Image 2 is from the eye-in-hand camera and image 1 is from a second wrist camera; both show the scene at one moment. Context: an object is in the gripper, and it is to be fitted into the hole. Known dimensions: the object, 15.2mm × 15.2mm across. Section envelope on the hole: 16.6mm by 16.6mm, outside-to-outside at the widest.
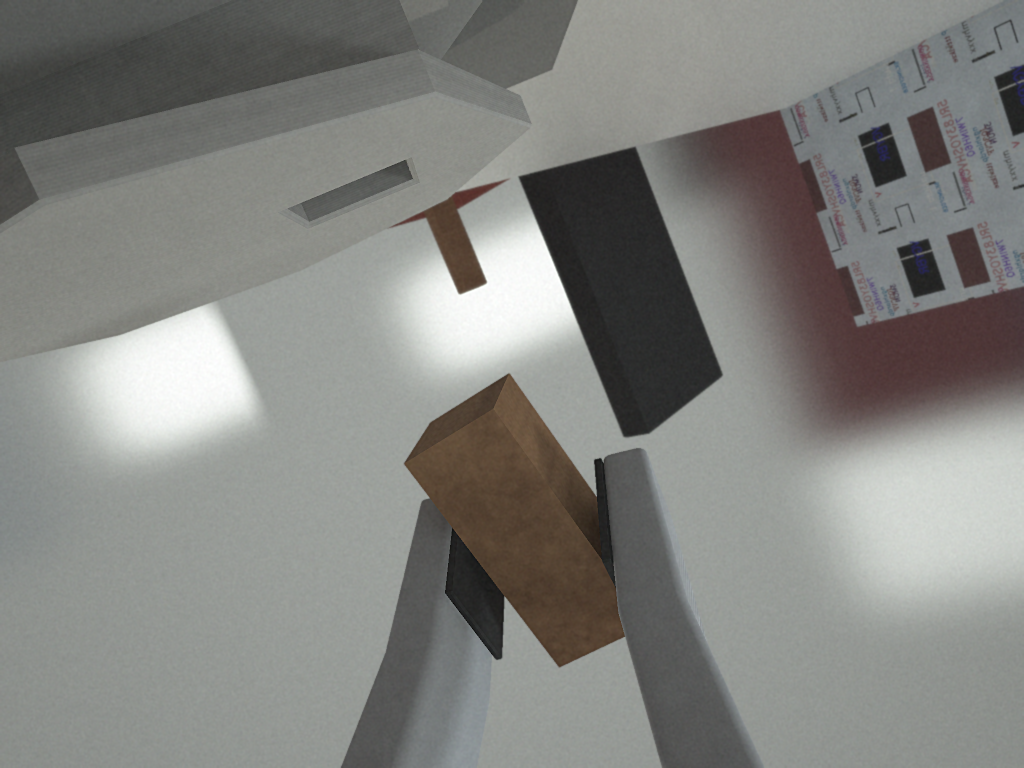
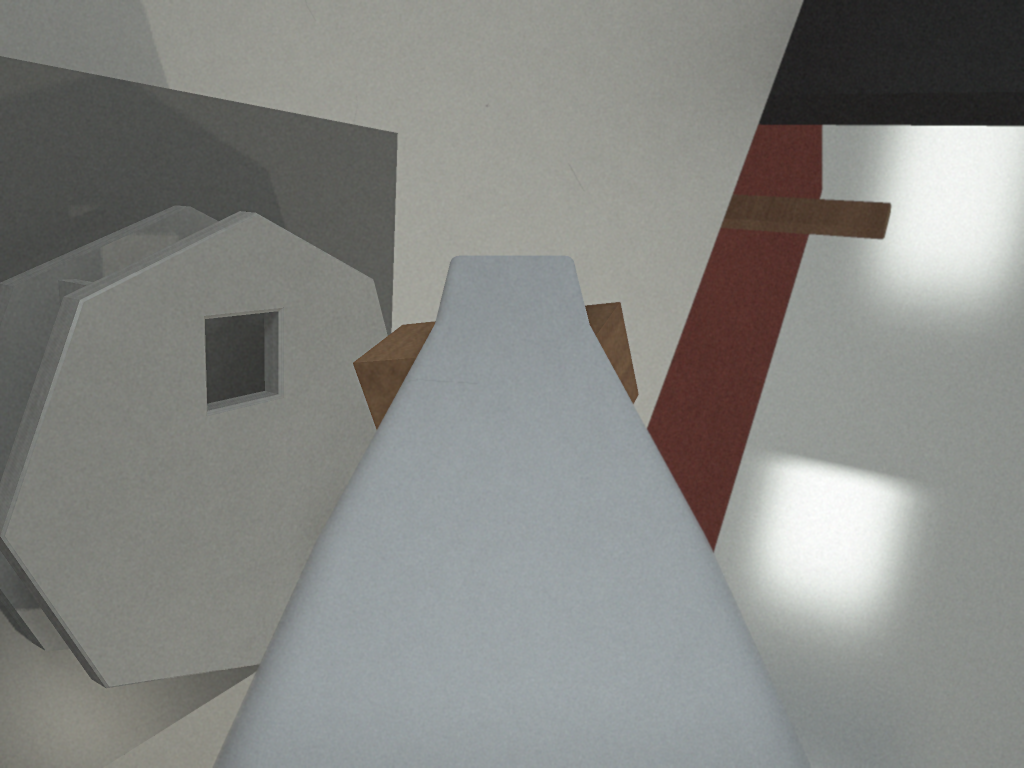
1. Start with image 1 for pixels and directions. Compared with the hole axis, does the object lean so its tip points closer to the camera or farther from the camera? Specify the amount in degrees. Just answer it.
Closer, 4 degrees
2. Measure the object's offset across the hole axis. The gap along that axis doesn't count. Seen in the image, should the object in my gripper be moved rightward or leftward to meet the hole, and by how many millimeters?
Leftward, 1.1 mm
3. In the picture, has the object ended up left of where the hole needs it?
No
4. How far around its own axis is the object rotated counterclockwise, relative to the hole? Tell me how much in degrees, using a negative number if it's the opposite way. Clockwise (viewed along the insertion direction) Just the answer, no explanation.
17
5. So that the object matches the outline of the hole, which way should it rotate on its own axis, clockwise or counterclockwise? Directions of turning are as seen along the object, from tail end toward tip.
Clockwise
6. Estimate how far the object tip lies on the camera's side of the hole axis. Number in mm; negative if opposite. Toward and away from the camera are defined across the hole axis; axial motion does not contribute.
-1.0
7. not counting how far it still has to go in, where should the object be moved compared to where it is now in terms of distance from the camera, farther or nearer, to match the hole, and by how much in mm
nearer, 1.0 mm
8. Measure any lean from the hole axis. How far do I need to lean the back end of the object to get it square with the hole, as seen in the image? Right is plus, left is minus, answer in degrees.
-13°
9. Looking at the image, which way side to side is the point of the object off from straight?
Left
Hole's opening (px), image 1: (355, 196)
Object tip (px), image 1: (458, 416)
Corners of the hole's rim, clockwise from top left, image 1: (284, 211), (406, 160), (415, 183), (311, 226)
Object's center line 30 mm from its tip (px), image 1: (573, 573)
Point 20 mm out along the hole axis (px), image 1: (413, 331)
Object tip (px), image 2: (393, 385)
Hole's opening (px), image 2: (246, 359)
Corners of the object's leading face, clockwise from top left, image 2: (352, 362), (402, 324), (428, 404), (383, 448)
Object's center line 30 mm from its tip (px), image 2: (561, 374)
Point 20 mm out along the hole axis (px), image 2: (326, 378)
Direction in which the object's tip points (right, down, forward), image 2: [-0.89, 0.05, 0.45]
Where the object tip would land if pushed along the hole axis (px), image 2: (251, 353)
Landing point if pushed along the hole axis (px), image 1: (363, 194)
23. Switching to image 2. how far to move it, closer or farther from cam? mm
closer, 0.7 mm
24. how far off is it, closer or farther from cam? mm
farther, 0.7 mm
